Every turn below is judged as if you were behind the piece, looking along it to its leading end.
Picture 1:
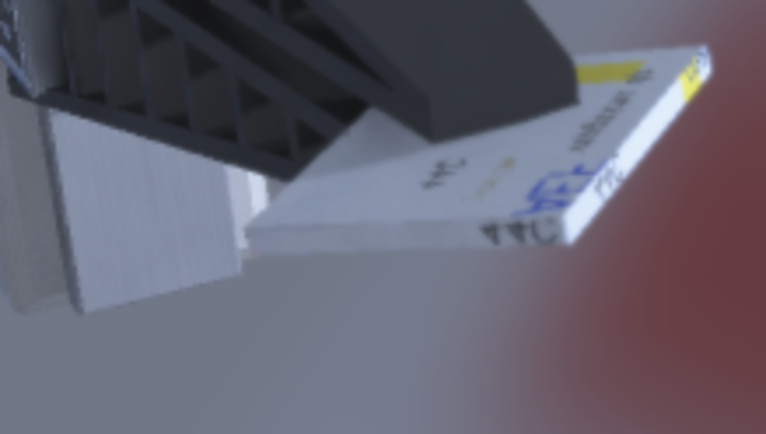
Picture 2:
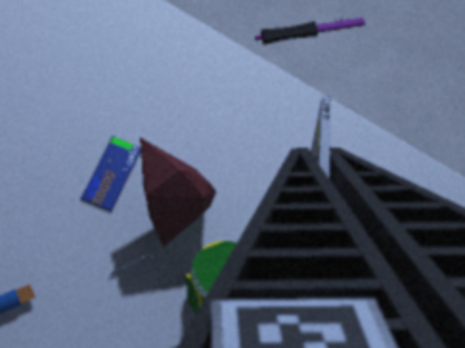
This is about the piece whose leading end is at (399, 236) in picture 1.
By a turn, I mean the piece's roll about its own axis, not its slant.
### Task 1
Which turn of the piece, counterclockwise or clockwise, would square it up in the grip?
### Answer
counterclockwise
